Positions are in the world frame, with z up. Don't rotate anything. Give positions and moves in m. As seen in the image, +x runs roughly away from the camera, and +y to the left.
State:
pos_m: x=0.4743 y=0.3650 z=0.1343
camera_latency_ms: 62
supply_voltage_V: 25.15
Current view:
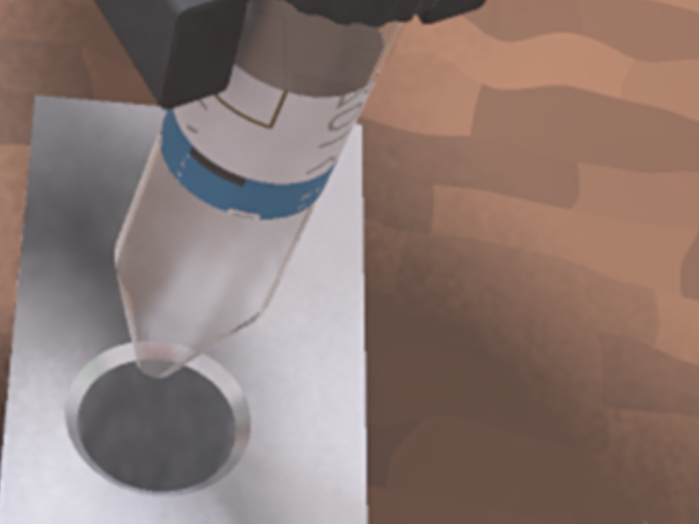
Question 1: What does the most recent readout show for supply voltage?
25.15 V

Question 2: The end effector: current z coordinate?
0.1343 m

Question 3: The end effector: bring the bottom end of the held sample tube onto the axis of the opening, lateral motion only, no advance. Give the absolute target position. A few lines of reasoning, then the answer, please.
Now at x=0.4743 y=0.3650 z=0.1343
Move by x=-0.0027 y=-0.0017 z=0.0000
x: 0.4743 - 0.0027 = 0.4716
y: 0.3650 - 0.0017 = 0.3633
z: 0.1343 + 0.0000 = 0.1343
Answer: x=0.4716 y=0.3633 z=0.1343

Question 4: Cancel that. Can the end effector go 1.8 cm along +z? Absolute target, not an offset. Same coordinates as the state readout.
x=0.4743 y=0.3650 z=0.1523
